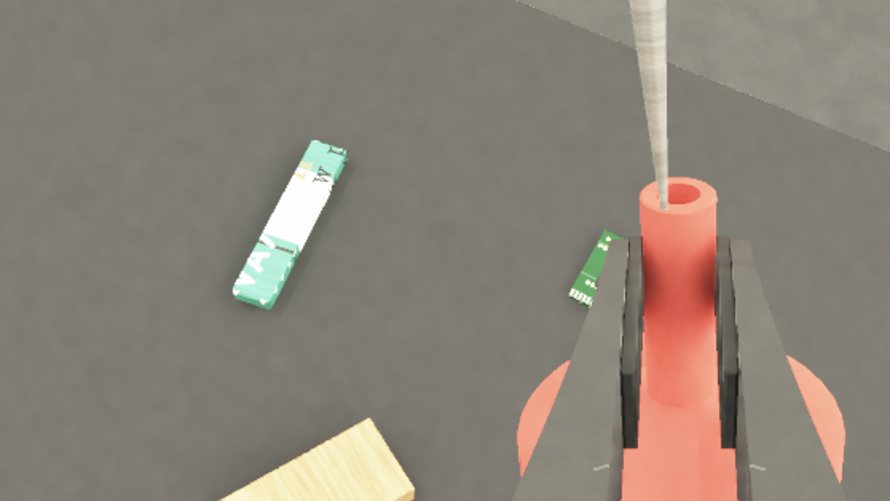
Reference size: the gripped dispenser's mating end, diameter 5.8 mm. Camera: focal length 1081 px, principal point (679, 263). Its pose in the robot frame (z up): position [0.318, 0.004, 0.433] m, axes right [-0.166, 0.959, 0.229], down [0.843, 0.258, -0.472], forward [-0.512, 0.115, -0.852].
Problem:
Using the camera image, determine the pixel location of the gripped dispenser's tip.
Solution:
(664, 208)

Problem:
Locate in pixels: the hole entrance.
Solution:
(678, 193)

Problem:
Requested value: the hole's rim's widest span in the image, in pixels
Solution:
45 px

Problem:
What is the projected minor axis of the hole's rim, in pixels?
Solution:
21 px

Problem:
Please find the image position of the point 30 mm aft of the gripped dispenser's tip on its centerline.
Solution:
(649, 25)

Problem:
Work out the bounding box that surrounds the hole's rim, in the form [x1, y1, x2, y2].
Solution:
[655, 183, 700, 204]

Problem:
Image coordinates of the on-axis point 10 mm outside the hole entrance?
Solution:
(677, 139)

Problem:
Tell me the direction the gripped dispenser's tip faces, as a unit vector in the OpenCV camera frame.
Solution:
[0.06, 0.86, 0.51]

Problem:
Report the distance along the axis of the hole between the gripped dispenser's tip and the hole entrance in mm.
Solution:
2 mm

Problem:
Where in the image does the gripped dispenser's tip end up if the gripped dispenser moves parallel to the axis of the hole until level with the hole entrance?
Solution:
(664, 221)

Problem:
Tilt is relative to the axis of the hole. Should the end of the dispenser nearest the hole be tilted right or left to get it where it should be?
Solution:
left

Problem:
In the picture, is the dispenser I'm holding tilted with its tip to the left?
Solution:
No

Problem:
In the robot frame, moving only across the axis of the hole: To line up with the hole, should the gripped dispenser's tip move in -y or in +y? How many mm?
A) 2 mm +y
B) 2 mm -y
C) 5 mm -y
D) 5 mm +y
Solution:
A

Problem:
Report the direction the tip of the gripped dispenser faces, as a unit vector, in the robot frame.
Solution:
[0.45, 0.34, -0.82]

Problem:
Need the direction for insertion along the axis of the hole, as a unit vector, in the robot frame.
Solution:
[0.45, 0.29, -0.84]

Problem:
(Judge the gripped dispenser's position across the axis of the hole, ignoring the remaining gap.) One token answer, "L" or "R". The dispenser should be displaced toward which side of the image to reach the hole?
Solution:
R

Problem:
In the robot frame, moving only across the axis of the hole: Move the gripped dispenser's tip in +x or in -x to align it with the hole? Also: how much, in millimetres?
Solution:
-x, 9 mm

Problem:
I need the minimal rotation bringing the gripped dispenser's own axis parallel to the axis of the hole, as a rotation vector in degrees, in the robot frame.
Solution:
[-3, 1, -1]

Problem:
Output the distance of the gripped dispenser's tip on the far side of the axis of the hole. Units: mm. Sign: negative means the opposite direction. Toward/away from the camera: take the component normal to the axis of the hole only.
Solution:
-9
